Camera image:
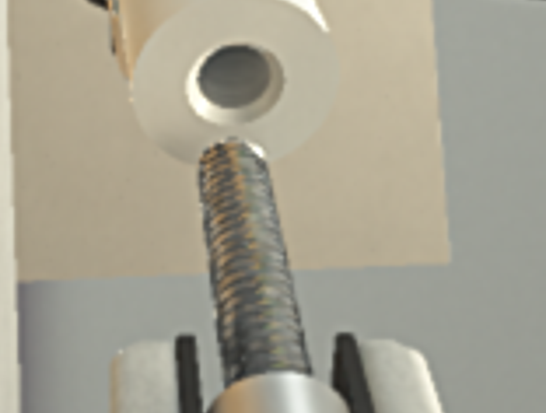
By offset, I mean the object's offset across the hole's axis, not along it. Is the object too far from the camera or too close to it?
Too far from the camera, by 9.0 mm.
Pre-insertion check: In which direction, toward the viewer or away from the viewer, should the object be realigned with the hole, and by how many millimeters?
Toward the viewer, 9.0 mm
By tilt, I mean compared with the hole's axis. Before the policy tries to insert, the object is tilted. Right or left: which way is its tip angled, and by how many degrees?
Right, 3 degrees
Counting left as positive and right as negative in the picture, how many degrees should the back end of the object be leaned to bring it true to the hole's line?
-3°
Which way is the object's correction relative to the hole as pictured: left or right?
Right
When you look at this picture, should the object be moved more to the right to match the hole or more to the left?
right
